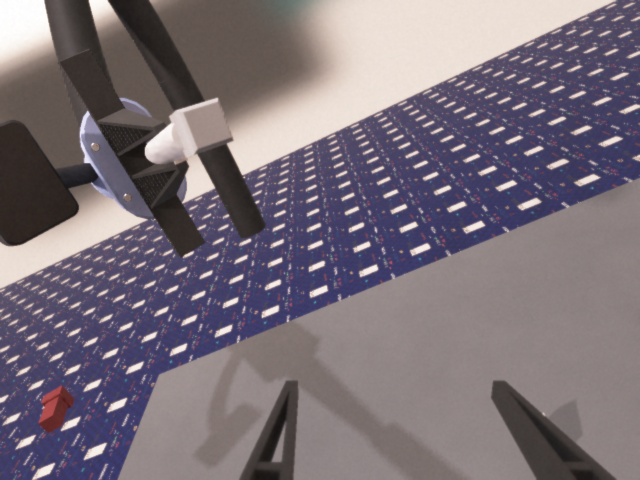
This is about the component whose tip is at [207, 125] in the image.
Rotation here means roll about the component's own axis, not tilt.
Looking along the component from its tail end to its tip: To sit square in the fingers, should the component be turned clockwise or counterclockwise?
Clockwise
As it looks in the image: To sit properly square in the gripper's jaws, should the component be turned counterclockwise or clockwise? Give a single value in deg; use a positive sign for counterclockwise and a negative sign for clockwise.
8
